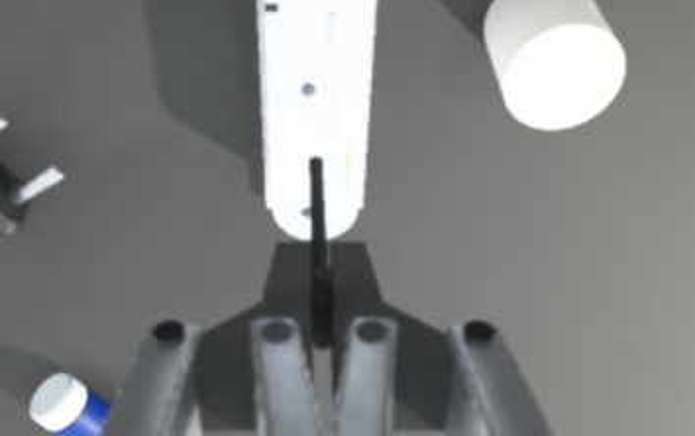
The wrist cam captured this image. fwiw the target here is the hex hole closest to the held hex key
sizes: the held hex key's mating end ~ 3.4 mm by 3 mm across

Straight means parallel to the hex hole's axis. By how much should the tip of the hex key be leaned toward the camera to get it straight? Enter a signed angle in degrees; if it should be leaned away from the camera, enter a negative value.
-3°
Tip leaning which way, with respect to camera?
Toward the camera.
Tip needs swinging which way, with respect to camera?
Away from the camera.
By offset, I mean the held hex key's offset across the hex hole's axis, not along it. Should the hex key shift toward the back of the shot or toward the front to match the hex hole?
Toward the front
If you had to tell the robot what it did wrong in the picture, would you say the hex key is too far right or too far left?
I'd say it's too far right.
